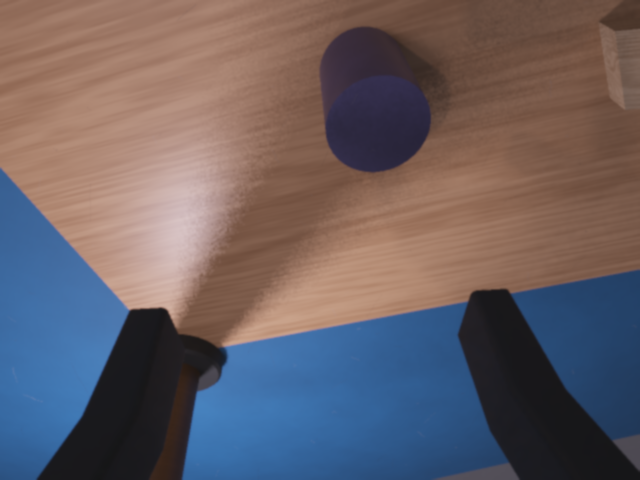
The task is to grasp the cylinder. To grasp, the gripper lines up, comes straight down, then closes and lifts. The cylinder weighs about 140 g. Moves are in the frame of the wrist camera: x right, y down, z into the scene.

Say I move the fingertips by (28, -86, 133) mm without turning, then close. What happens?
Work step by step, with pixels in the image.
Open fingertips: (307, 125) and (434, 119)
Their height above the table: 49 mm
Way in: clear.
The fingers overlap it by 24 mm from their tips.
Width at the pads: 52 mm
Once gripped, the pads press on it about 5° from head-on.
Weight: about 140 g
Center of mass: (368, 96), 10 mm horizontally from the middle of where it's gripped
The pads can hold that.
Answer: It's held firmly, and lifts cleanly.
